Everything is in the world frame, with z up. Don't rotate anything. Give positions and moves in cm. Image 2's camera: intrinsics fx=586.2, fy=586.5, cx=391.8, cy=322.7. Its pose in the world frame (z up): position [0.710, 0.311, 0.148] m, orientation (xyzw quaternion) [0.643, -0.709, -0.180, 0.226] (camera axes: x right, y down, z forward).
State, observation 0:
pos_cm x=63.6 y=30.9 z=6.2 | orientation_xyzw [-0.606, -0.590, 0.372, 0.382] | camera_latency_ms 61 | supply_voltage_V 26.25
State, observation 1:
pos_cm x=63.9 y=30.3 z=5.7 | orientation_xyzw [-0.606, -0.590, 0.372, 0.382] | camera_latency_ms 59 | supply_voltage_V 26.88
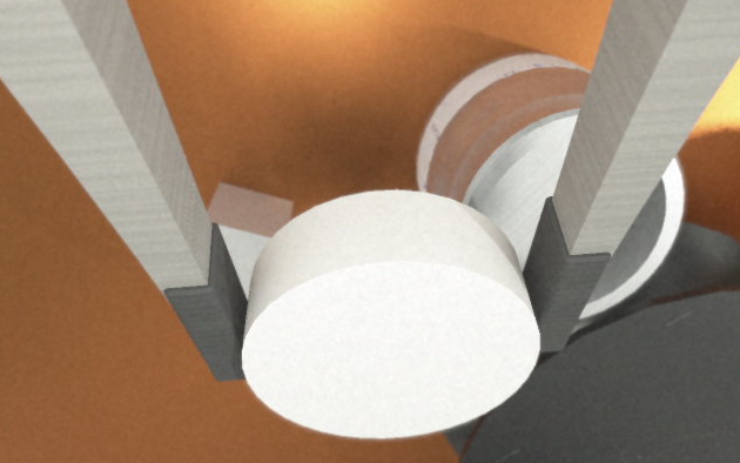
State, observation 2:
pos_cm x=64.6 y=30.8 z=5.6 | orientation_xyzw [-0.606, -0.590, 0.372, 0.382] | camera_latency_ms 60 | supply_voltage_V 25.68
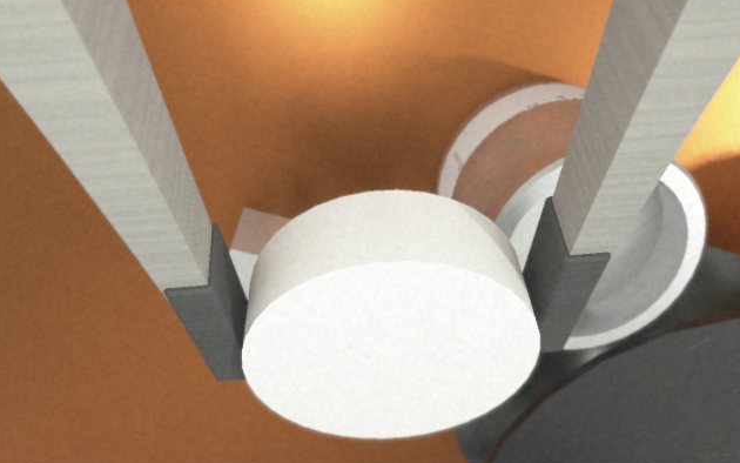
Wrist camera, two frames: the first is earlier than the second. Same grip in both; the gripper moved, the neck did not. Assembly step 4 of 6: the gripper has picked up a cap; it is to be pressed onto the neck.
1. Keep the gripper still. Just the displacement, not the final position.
x=0.0 y=0.0 z=0.0
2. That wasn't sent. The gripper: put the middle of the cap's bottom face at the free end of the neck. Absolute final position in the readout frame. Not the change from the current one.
x=64.5 y=26.4 z=4.8
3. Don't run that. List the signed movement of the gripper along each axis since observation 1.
x=0.7 y=0.5 z=-0.1
